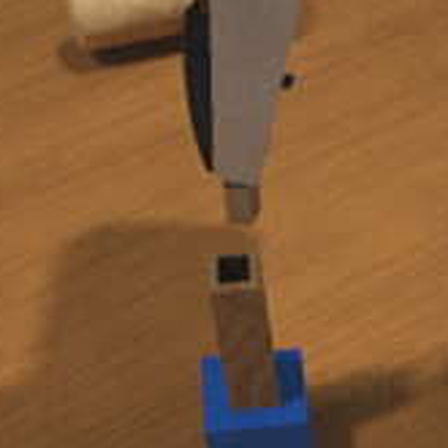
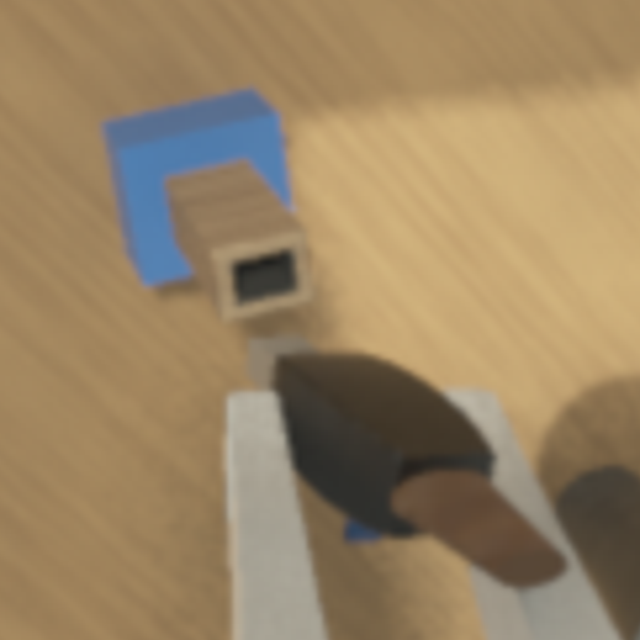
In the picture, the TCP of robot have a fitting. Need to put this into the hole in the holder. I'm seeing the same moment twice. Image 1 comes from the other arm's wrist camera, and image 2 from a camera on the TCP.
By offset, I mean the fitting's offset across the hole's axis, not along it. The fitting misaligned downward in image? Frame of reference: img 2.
Yes
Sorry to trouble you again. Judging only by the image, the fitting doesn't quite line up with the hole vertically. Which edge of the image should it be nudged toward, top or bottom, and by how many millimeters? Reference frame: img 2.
Top, 3.7 mm
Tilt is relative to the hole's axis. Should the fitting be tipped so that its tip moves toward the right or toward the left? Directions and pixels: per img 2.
Its tip should move toward the right.
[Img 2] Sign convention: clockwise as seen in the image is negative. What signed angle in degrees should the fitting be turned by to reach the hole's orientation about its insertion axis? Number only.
16
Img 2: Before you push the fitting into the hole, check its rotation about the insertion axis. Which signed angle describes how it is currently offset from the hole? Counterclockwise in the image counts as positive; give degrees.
-16°
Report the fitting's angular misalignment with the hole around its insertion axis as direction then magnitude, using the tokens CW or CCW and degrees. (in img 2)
CW 16
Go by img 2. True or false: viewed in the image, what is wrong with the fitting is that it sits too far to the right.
False
